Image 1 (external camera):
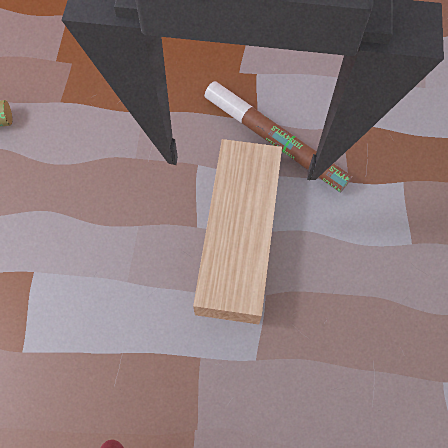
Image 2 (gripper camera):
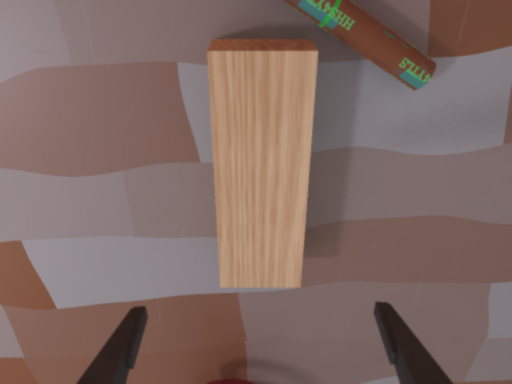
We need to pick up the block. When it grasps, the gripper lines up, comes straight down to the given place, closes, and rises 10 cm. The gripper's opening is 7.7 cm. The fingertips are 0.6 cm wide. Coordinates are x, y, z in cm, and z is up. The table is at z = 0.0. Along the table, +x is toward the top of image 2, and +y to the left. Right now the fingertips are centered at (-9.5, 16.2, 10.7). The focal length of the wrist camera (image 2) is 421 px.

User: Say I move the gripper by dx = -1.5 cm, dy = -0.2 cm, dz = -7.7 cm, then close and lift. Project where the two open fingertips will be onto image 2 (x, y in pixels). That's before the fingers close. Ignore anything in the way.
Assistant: (188, 220) and (337, 217)

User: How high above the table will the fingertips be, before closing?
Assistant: 3.0 cm

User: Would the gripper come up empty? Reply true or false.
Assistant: true
